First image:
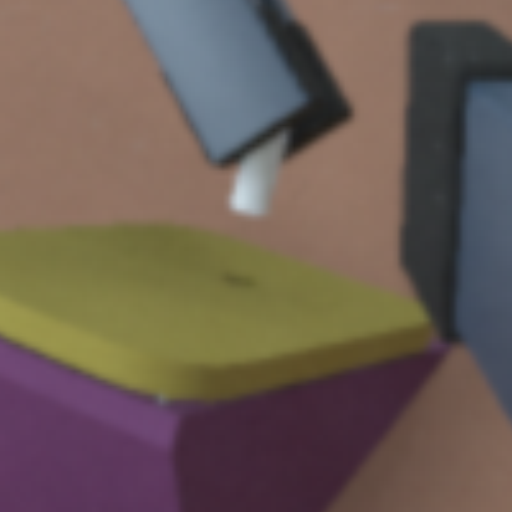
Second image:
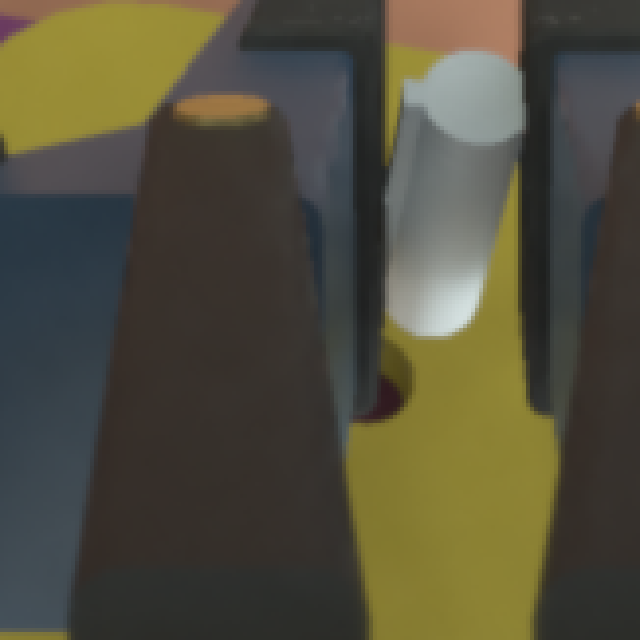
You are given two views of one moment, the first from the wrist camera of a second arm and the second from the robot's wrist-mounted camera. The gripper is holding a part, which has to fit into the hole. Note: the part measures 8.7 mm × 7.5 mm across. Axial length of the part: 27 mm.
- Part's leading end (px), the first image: [249, 210]
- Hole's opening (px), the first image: [240, 281]
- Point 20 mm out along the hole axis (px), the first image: [263, 186]
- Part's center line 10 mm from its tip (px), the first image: [261, 161]
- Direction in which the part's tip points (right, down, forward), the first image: [-0.23, 0.97, 0.09]
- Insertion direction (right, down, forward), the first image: [-0.23, 0.97, 0.09]
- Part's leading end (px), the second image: [429, 292]
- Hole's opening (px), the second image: [365, 377]
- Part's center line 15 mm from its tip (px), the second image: [455, 188]
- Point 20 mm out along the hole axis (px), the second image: [391, 254]
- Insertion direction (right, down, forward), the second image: [-0.13, 0.59, 0.80]
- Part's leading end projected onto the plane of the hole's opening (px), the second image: [407, 383]
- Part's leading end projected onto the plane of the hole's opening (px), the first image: [231, 282]

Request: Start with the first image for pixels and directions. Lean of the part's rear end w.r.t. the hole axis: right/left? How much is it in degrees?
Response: 0°

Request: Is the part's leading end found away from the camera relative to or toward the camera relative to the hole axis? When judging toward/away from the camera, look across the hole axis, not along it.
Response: Toward

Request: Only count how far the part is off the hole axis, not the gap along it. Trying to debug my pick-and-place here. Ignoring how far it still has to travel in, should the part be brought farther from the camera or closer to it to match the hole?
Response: Farther

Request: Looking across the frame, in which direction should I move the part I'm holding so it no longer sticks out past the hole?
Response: To the right.

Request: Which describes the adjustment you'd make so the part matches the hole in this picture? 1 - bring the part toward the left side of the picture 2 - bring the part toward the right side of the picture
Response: 2

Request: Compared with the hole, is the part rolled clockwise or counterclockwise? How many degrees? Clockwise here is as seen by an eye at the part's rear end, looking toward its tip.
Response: Counterclockwise, 7°
